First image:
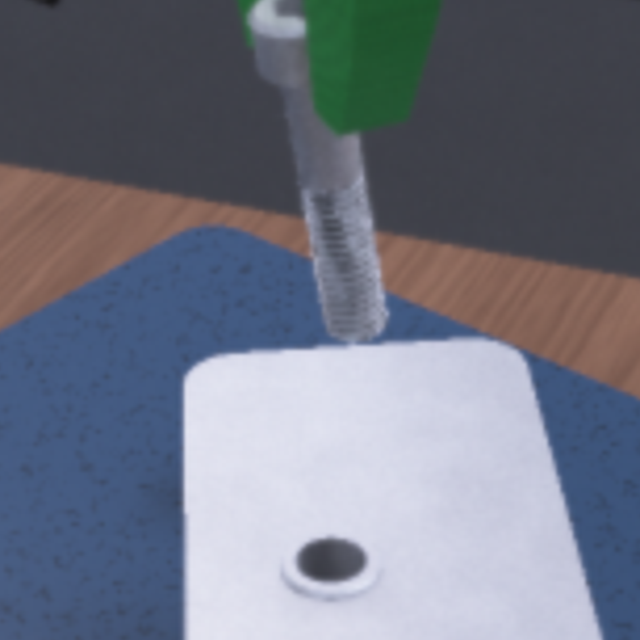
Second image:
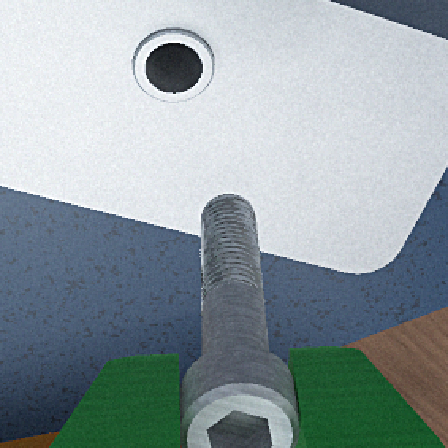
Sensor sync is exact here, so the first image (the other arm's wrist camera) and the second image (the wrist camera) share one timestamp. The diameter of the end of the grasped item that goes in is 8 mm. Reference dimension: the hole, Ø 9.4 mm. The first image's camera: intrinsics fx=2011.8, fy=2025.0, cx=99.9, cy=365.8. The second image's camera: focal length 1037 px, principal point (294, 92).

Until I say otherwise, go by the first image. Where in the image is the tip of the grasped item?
(356, 324)
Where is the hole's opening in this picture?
(330, 560)
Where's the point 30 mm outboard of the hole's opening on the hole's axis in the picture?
(323, 366)
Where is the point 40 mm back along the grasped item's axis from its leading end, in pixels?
(309, 46)
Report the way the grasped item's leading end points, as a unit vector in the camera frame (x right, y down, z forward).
[0.21, 0.78, 0.59]
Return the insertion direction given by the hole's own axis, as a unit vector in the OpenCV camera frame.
[0.09, 0.84, 0.54]
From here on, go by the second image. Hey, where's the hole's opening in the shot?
(173, 68)
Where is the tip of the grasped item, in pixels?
(228, 217)
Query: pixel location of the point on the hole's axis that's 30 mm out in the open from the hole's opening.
(175, 174)
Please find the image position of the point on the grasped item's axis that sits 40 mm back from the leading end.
(238, 402)
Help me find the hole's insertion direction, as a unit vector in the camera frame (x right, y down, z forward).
[-0.11, -0.51, 0.86]
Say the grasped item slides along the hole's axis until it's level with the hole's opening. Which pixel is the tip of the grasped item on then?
(218, 108)
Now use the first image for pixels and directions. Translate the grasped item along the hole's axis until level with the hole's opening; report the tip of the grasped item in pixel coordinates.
(362, 513)
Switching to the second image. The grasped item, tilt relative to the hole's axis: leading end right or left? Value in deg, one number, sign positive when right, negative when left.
+1
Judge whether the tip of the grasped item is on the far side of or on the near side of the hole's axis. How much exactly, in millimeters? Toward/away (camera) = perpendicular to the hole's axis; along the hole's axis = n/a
Far side, 8.0 mm
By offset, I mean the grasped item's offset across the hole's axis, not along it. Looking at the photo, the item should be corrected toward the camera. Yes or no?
Yes
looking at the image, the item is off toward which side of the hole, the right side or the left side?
the right side
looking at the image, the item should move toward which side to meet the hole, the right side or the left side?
the left side
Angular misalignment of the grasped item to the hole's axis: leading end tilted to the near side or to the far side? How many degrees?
Far side, 8°
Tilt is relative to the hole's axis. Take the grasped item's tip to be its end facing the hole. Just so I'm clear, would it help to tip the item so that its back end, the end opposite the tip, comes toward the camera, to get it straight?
No
